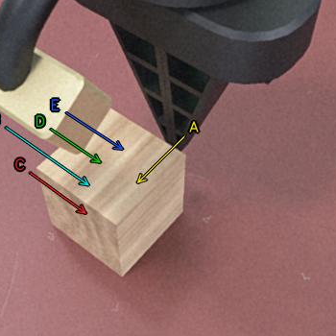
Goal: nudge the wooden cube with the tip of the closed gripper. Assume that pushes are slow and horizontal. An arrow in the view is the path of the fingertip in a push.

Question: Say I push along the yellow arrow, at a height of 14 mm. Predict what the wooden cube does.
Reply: It slides along with almost no turn.
